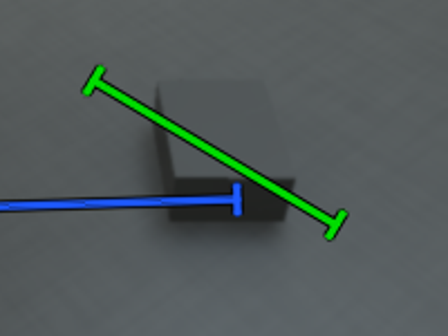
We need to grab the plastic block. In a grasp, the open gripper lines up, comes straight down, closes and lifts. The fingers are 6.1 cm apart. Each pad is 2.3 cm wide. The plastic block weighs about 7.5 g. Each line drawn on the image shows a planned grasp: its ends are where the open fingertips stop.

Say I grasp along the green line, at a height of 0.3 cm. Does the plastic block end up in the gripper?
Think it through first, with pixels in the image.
Open fingertips: (93, 80) and (335, 224)
Way in: clear.
The fingers overlap it by 1.0 cm from their tips.
Width at the pads: 3.5 cm
Once gripped, the pads press on it head-on.
Weight: about 7.5 g
Center of mass: (218, 147), 0.1 cm horizontally from the middle of where it's gripped
The pads can hold that.
Answer: Yes
